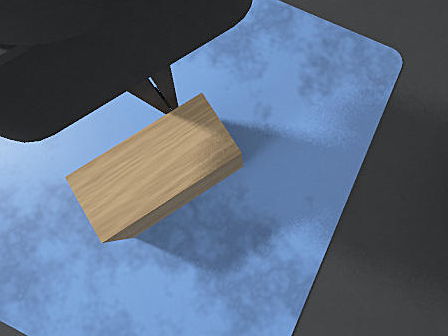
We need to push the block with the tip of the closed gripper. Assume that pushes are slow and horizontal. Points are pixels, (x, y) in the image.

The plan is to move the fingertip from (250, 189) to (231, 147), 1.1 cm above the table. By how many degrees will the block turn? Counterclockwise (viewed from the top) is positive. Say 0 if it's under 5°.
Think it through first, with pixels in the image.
In the image, it goes mostly up.
The center of mass is at (165, 171). Projected to the push's height, it's at (171, 174).
The push's line passes right of the center of mass.
Pushing up, right of the center of mass, turns it counterclockwise.
Answer: 20
